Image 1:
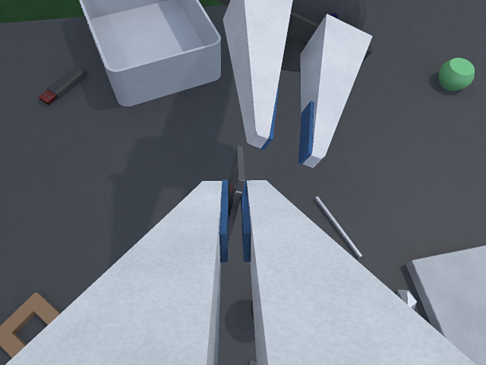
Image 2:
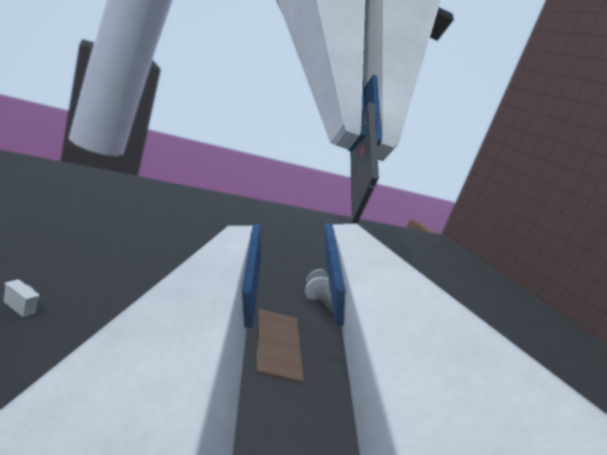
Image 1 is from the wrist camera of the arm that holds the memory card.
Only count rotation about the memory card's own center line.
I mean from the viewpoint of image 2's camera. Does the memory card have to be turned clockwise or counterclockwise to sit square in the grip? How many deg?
Clockwise, 14°
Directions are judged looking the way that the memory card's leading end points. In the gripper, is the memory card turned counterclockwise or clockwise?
Clockwise
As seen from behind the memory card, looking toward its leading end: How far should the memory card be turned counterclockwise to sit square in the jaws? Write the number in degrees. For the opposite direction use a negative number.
14
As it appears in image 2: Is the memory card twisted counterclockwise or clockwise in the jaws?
Counterclockwise
